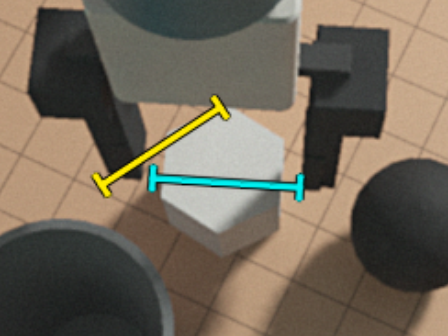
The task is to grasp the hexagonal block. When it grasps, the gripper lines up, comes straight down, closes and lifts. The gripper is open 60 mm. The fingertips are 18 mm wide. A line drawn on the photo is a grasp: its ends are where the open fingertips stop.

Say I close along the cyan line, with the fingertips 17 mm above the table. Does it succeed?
Yes
